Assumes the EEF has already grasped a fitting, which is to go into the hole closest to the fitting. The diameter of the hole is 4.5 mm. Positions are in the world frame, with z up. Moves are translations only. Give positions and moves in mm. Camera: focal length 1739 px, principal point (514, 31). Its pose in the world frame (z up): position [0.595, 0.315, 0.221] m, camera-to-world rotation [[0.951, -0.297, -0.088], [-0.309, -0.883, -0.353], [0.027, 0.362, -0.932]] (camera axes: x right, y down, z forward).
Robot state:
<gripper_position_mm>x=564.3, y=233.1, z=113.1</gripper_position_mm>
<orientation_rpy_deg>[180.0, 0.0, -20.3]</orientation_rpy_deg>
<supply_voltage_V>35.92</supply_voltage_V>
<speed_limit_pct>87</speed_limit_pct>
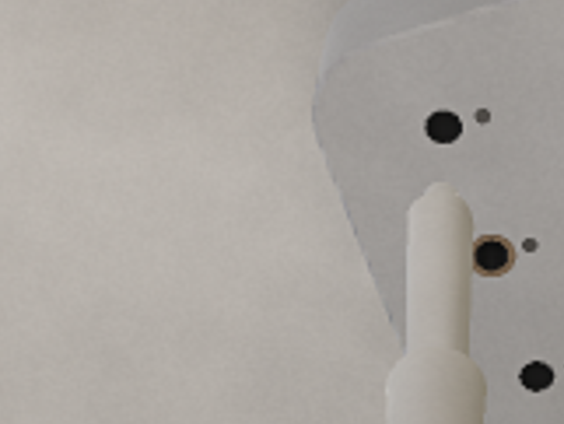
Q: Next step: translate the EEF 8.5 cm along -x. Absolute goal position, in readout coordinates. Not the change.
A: x=479.3, y=233.1, z=113.1

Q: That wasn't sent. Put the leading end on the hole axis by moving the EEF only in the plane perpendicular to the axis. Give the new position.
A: x=563.2, y=230.1, z=113.1

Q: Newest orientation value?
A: [180.0, 0.0, -20.3]
